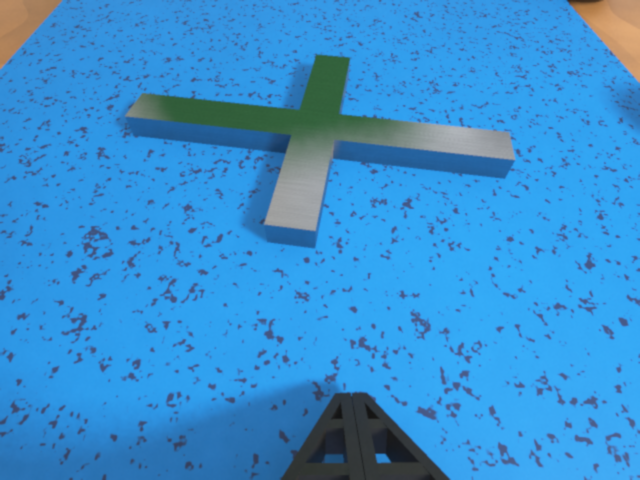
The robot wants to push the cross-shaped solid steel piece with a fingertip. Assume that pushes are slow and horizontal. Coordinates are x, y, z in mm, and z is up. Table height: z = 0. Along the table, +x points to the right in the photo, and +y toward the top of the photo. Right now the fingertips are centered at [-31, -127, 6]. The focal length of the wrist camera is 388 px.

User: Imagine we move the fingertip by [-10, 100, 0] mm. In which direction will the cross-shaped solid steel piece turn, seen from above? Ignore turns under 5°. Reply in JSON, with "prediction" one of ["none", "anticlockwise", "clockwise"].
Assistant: {"prediction": "clockwise"}

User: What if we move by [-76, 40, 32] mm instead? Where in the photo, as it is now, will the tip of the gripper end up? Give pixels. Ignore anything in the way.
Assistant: [49, 197]

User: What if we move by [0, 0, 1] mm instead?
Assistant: [350, 401]
